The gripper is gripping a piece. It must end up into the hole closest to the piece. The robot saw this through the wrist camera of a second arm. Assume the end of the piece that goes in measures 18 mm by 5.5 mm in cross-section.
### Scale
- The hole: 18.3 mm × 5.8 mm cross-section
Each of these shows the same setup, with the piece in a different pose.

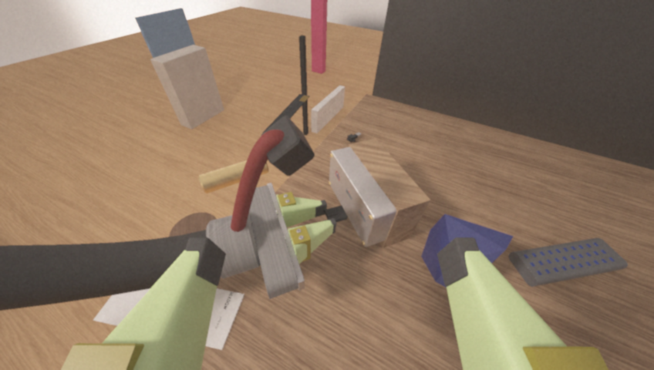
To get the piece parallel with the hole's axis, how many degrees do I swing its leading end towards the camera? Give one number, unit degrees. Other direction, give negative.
-1

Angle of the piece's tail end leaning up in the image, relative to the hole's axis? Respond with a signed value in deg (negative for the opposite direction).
+2

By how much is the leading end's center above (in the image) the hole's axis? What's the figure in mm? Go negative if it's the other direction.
+10.5

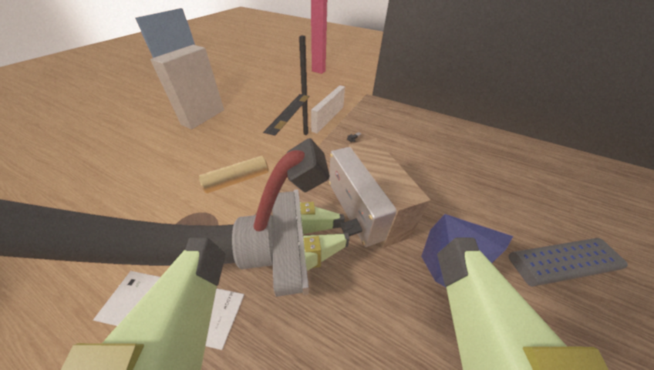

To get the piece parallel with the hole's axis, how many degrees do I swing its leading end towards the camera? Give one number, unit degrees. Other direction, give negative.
-7

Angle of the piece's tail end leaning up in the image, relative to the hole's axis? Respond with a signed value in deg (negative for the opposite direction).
-1

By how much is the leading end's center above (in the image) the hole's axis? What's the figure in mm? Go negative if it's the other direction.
-9.3

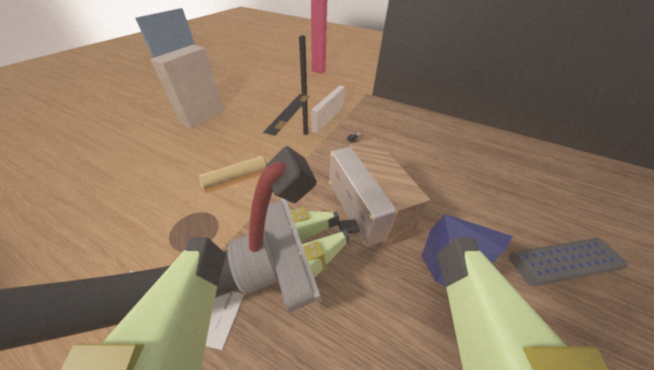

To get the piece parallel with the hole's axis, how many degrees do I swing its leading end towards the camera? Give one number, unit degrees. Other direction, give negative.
0

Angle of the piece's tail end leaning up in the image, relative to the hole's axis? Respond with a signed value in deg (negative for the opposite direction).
+12

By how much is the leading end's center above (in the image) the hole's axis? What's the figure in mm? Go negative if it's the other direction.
-9.4

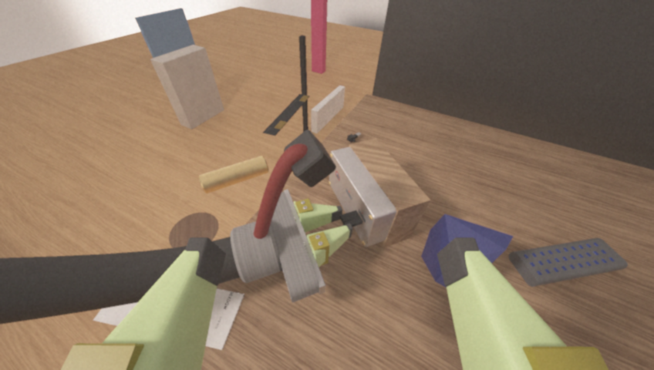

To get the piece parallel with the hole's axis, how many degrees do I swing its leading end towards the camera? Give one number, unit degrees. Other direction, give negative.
0

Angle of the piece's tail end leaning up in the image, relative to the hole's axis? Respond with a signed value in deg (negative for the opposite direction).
0

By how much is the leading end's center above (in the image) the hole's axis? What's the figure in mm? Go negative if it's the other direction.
0.0

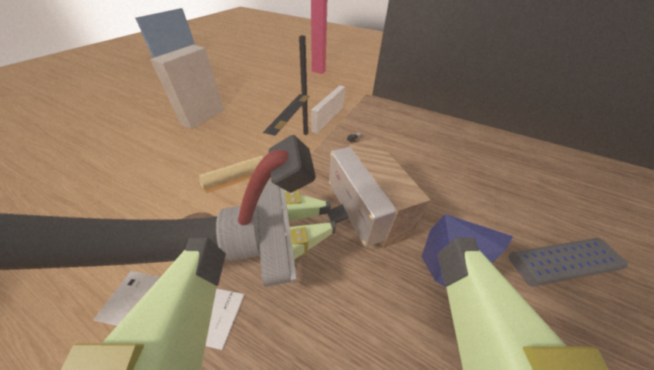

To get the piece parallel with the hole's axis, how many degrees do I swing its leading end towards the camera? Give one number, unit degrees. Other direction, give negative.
-18

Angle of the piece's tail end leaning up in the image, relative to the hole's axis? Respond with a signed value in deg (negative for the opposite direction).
-7

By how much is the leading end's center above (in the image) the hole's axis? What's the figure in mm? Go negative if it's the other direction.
+11.8

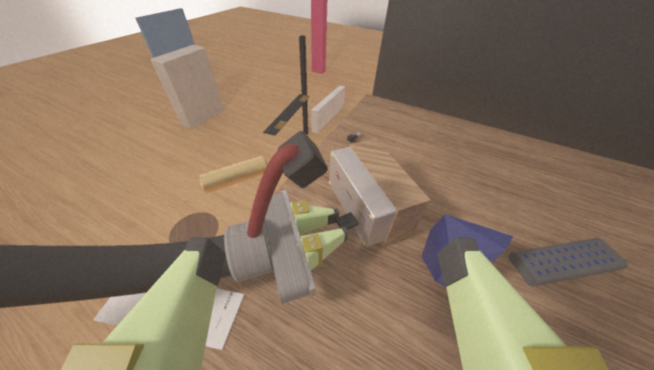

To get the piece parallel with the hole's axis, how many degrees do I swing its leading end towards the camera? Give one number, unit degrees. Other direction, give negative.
+3

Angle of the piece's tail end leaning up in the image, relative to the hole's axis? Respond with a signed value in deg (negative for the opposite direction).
-5

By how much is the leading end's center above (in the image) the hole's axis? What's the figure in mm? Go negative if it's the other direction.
-0.1

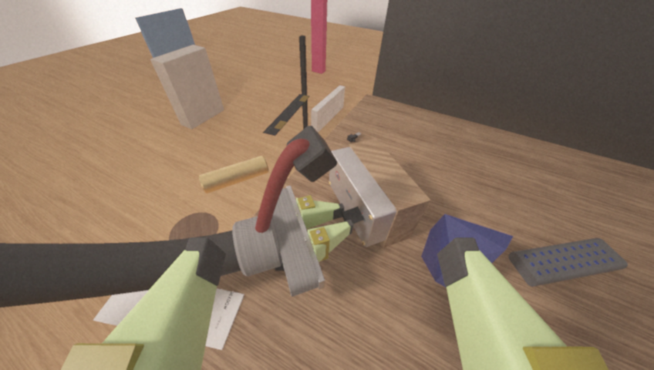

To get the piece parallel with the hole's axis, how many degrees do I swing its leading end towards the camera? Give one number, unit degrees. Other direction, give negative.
+2

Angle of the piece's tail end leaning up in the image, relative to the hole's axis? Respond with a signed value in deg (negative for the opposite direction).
-3

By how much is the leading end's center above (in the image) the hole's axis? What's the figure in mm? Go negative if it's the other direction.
+3.7
